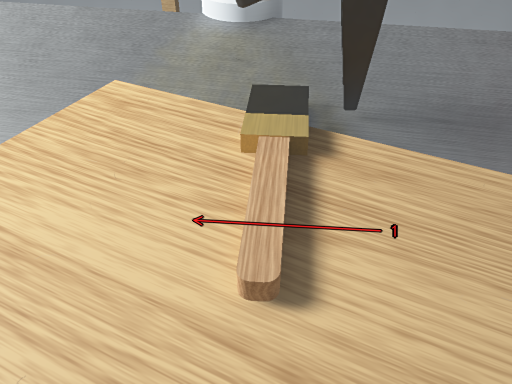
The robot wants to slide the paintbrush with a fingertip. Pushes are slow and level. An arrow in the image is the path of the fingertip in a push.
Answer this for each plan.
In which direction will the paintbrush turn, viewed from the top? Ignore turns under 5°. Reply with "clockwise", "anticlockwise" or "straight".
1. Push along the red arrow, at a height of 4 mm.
clockwise
